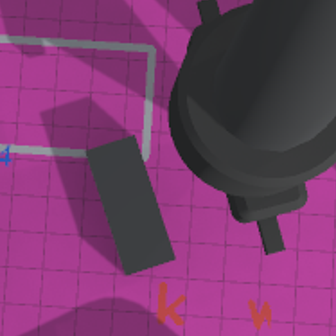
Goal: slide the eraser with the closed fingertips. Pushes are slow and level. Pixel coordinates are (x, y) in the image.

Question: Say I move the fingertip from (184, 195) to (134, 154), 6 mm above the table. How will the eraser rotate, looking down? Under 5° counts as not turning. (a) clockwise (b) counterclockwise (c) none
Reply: b
